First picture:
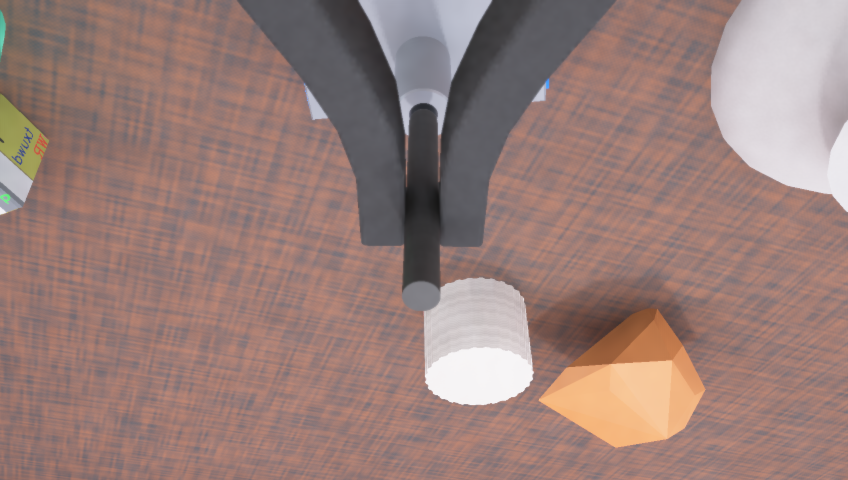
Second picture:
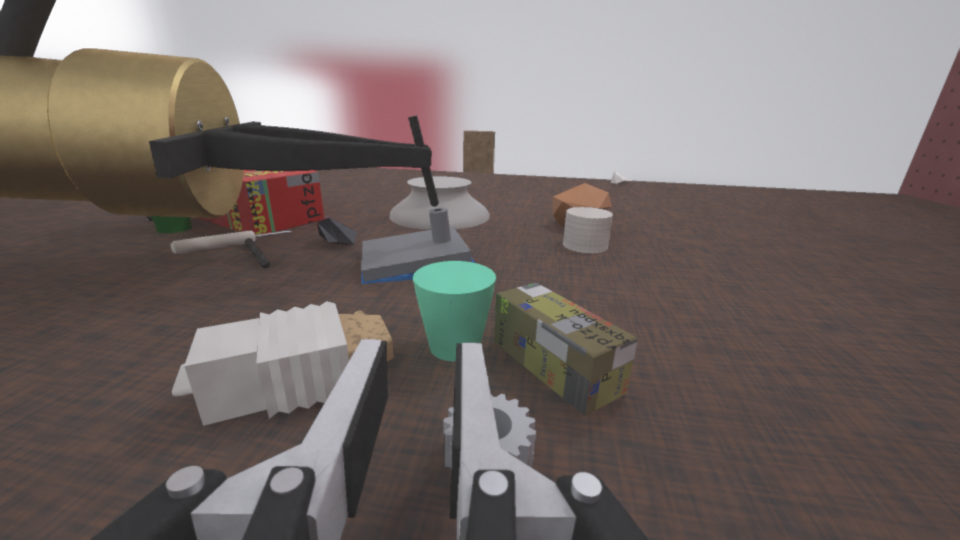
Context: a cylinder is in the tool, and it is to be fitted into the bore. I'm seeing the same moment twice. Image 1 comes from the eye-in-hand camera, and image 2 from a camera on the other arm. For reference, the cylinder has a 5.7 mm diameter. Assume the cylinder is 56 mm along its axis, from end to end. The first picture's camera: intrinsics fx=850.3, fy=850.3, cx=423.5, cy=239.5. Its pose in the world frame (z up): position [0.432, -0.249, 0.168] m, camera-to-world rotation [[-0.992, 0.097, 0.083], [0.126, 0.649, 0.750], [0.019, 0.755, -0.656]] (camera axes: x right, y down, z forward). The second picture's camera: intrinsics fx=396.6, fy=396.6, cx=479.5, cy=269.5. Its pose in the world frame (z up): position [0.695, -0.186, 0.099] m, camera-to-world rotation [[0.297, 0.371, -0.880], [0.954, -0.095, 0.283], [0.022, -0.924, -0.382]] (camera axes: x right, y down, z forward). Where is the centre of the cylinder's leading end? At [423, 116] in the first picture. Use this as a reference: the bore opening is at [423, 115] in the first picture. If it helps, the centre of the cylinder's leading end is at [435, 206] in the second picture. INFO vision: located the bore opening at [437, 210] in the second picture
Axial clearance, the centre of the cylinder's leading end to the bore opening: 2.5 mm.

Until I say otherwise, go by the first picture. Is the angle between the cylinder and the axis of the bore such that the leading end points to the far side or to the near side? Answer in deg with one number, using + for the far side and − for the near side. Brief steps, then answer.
If it were straight, the cylinder would be seen about 34° from end-on
It's seen about 28° from end-on
Its tail end leans 34 - 28 = 6° to the near side, so its leading end points to the far side
Answer: 6
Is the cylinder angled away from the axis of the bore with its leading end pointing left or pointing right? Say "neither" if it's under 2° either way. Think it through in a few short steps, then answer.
Leading end at [423, 116]
50 mm back along its center line: [421, 270]
If it were straight, that would be at [425, 297]
The difference has a component of 4.0 px left
At about 6.43 px/mm, that's 4.0 / 6.43 = 0.6 mm
Its tail end leans asin(0.6 / 50) = 1° that way, so its leading end points right
Answer: neither
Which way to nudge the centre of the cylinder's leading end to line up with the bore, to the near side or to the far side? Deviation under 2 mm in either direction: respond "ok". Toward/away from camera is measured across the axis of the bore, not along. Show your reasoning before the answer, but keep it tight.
The first picture: leading end at [423, 116], bore at [423, 115]
The second picture: leading end at [435, 206], bore at [437, 210]
Let g be the gap along the axis, d the offset away from the first picture's camera, and s the offset to the right in the first picture
s ≈ 0.0 mm
In the first picture it looks 0.3 mm out along the axis: 0.56 g + 0.83 d = 0.3
In the second picture it looks 2.4 mm out along the axis: 0.97 g + 0.01 d + 0.26 s = 2.4
Solving: g = 2.5 mm, d = -1.3 mm
Answer: ok
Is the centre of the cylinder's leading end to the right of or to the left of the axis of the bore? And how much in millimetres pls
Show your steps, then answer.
Leading end at [423, 116], bore at [423, 115]
Gap along the axis ≈ 2.5 mm
Pushed straight in, it lands at [423, 109]
Its miss has a component of 0.1 px left
Scale that way ≈ 4.91 px/mm
Offset = 0.1 / 4.91 = 0.0 mm
Answer: 0.0 mm
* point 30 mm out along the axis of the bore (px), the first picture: [424, 210]
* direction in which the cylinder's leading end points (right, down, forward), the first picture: [0.01, -0.59, 0.81]
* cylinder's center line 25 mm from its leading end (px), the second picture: [425, 168]
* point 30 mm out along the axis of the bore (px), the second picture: [431, 163]
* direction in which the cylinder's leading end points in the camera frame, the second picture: [0.19, 0.88, 0.43]
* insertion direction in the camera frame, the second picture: [0.09, 0.91, 0.41]
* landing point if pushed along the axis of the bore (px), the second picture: [435, 210]
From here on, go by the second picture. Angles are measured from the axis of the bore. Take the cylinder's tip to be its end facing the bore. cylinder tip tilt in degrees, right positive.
6
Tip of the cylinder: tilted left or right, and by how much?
Right by 6°
